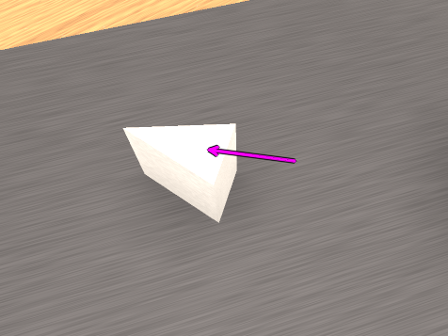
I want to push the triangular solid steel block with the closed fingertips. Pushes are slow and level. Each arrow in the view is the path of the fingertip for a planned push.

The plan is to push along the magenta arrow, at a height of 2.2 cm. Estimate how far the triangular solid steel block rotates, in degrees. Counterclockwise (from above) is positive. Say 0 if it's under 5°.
45
